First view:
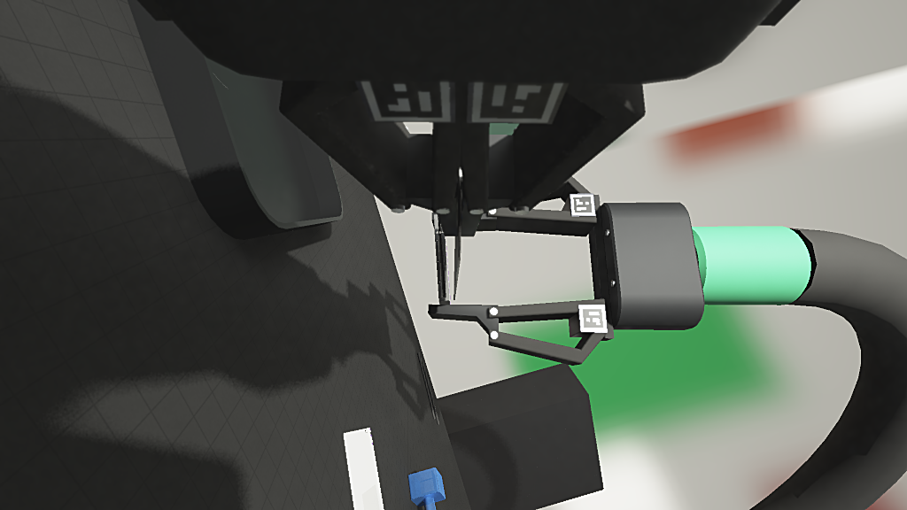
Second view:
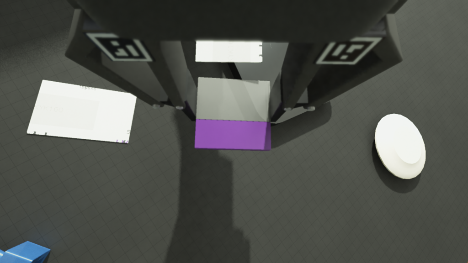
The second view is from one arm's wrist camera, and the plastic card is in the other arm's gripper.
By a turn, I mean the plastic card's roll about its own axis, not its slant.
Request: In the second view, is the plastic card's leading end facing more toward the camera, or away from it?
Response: Toward

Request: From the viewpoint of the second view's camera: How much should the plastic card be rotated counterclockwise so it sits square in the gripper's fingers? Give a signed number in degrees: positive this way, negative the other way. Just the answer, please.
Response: 0.0
